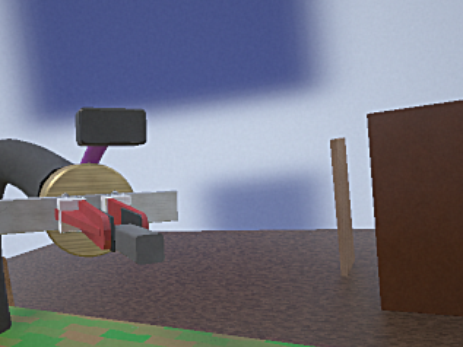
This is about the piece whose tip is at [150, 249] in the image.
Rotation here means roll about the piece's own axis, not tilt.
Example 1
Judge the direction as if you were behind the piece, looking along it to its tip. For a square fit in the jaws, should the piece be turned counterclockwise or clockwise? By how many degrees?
0 degrees
